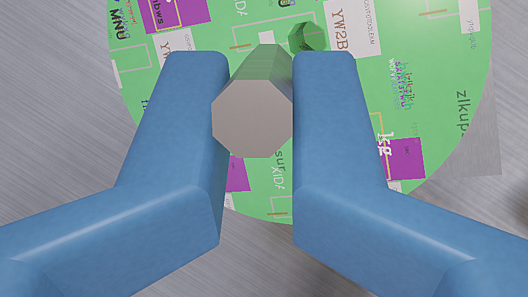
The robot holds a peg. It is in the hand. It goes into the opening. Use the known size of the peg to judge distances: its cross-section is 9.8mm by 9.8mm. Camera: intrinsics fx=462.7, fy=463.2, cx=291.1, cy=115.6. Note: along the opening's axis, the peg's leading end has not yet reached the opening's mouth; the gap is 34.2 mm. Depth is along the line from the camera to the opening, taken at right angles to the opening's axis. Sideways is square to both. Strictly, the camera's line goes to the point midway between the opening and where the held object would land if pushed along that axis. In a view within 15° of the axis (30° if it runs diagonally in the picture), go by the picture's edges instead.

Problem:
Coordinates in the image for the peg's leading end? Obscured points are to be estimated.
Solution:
(269, 67)
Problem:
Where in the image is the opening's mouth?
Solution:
(306, 41)
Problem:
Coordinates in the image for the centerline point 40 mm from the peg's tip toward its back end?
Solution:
(254, 112)
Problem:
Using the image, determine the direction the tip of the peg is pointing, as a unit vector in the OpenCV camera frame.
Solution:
[0.00, -0.25, 0.97]
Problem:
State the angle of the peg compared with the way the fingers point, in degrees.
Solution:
32°
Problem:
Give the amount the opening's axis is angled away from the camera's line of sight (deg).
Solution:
16°
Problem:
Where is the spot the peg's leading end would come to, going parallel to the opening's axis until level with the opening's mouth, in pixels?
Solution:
(306, 44)
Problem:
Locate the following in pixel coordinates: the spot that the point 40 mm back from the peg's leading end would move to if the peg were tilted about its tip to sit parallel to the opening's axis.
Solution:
(176, 123)
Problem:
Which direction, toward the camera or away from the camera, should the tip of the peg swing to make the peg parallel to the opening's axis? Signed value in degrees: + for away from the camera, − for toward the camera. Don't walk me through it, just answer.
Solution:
-14
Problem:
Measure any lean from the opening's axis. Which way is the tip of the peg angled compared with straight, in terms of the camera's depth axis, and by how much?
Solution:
Away from the camera, 14°
